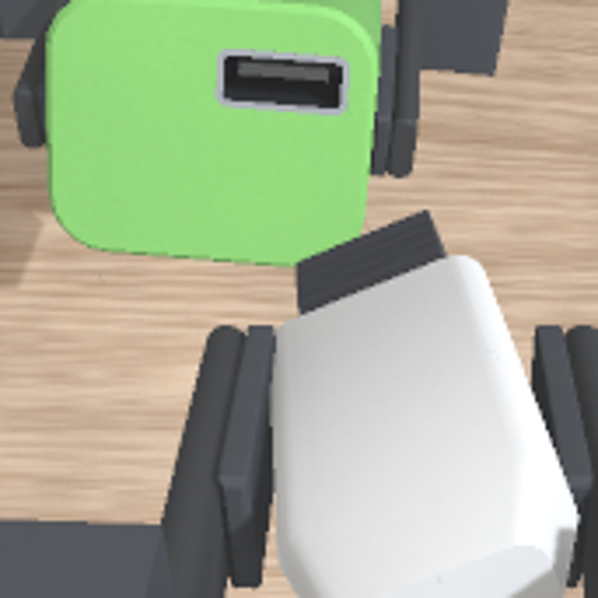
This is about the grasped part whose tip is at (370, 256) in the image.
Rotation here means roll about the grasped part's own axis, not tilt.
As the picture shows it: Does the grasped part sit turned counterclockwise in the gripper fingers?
Yes
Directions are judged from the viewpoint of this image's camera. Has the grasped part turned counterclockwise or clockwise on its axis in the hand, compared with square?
Counterclockwise
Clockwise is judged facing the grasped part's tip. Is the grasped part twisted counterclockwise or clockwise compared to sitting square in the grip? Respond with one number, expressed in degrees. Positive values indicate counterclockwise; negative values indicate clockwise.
-21
